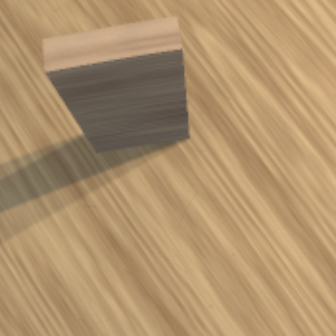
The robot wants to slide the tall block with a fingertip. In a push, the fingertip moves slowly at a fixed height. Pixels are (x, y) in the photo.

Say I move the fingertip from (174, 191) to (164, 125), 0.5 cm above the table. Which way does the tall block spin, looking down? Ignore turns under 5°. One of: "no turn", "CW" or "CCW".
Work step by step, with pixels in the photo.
In the photo, it goes mostly up.
The center of mass is at (129, 97). Projected to the push's height, it's at (140, 131).
The push's line passes right of the center of mass.
Pushing up, right of the center of mass, turns it counterclockwise.
Answer: CCW
